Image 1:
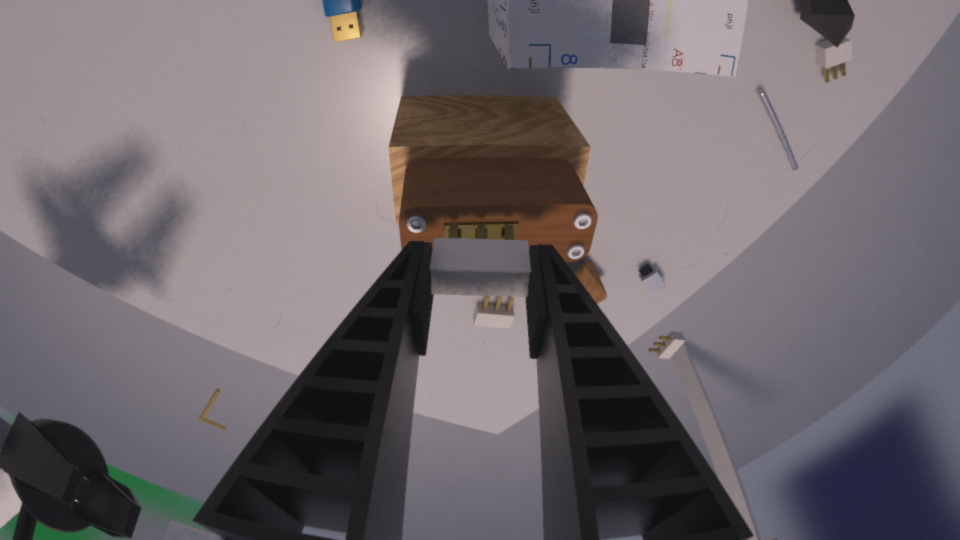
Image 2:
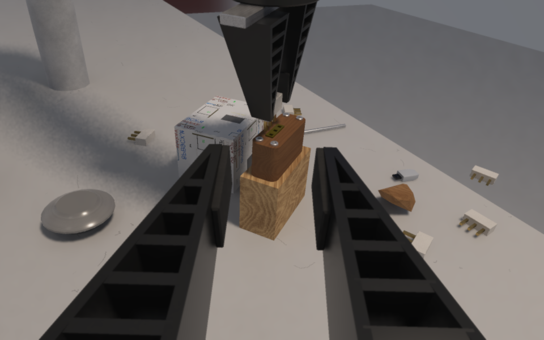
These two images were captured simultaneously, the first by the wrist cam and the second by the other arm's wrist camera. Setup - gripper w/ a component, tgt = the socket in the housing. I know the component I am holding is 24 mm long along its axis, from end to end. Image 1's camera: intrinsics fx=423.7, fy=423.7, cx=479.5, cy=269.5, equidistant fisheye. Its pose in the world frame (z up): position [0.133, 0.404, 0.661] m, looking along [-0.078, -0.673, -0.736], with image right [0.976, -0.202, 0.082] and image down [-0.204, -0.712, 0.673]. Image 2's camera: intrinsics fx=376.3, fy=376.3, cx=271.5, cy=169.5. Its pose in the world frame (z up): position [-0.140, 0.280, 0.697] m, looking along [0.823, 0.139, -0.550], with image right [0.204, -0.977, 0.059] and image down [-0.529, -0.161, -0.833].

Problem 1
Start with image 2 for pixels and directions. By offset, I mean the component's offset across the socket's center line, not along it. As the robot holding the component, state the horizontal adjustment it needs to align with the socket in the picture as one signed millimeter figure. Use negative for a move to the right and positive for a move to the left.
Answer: -4.4 mm
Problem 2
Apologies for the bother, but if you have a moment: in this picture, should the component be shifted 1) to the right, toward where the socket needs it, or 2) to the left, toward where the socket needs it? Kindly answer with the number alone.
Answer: 1
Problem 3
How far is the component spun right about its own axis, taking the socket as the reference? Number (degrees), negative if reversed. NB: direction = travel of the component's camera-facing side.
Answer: +1
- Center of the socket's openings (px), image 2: [275, 130]
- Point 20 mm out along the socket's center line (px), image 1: [487, 278]
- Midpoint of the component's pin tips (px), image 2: [269, 125]
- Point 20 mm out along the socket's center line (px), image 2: [276, 107]
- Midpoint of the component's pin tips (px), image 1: [481, 226]
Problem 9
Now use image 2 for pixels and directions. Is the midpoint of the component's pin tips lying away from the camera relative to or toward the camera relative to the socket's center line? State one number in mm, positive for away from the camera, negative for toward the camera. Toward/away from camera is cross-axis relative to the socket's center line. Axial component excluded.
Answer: +1.5
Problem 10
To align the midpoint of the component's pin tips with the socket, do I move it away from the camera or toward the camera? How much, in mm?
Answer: Toward, 1.5 mm
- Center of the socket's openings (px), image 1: [481, 233]
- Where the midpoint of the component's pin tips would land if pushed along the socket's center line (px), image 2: [269, 128]
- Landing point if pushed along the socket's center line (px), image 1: [480, 221]
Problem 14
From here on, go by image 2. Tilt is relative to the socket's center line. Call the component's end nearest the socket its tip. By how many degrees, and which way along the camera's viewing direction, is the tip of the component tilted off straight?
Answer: 5° away from the camera
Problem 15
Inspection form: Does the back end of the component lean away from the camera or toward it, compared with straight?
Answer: The back end leans 5° toward the camera.
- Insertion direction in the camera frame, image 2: [-0.06, 0.83, 0.55]
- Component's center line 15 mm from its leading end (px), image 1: [480, 260]
